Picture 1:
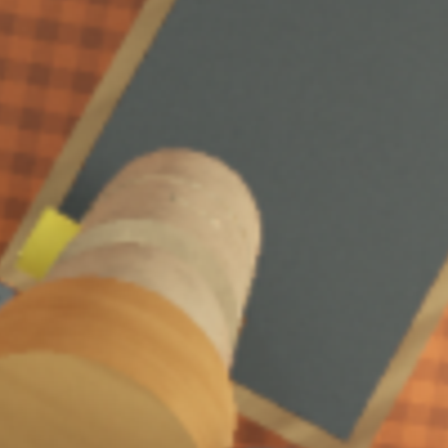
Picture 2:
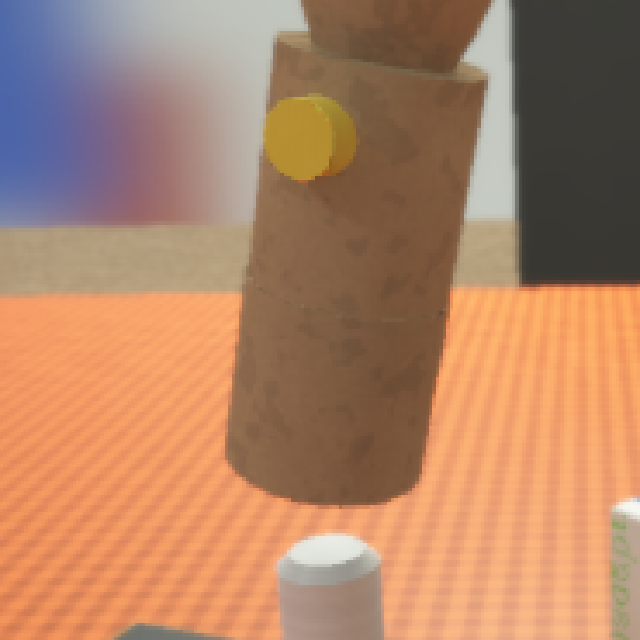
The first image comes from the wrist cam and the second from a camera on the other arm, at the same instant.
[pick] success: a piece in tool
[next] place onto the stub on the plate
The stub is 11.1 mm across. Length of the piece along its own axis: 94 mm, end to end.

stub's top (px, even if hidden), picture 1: [170, 228]
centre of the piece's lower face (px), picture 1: [176, 231]
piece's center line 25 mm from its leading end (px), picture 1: [155, 277]
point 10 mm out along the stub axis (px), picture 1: [171, 227]
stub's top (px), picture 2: [326, 549]
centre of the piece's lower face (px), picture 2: [323, 462]
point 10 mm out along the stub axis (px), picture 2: [319, 461]
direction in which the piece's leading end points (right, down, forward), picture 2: [-0.20, 0.91, 0.36]
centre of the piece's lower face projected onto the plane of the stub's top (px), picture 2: [330, 546]
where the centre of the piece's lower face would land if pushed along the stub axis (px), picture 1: [175, 231]
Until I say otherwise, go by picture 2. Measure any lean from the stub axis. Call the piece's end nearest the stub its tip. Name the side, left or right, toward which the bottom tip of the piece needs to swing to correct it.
right
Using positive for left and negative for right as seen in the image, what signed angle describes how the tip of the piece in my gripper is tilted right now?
12°
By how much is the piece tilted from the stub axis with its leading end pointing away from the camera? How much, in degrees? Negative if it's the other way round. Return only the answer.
7
